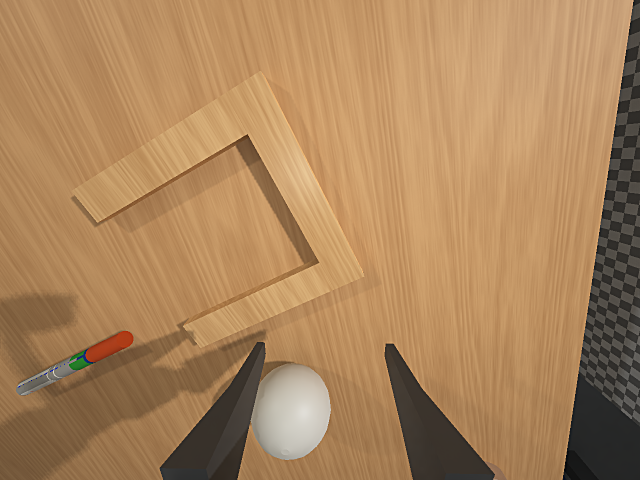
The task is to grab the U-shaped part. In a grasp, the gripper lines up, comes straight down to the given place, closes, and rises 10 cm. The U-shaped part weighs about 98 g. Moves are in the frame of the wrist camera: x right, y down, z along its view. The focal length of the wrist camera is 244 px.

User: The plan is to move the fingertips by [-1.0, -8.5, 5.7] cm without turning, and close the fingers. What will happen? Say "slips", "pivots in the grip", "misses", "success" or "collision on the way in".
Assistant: pivots in the grip
